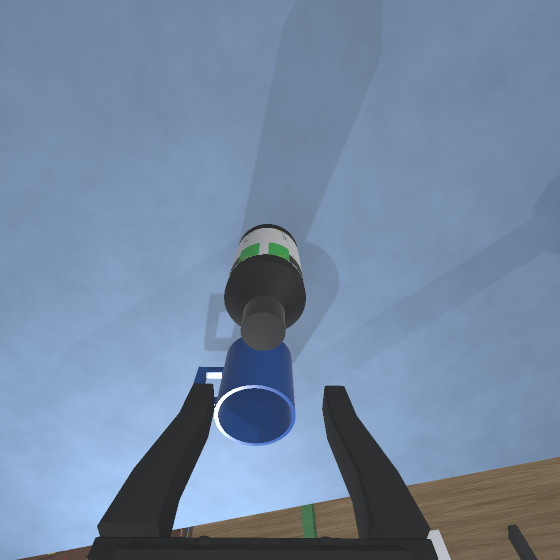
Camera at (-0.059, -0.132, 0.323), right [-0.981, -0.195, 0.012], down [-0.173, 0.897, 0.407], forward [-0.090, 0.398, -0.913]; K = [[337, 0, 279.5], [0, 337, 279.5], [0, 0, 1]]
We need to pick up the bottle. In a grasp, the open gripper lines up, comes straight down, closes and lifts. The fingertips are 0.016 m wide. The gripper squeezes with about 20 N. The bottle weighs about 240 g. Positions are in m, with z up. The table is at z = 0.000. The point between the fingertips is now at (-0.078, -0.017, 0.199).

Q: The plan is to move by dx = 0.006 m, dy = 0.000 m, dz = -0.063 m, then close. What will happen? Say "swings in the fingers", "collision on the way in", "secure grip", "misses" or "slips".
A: secure grip
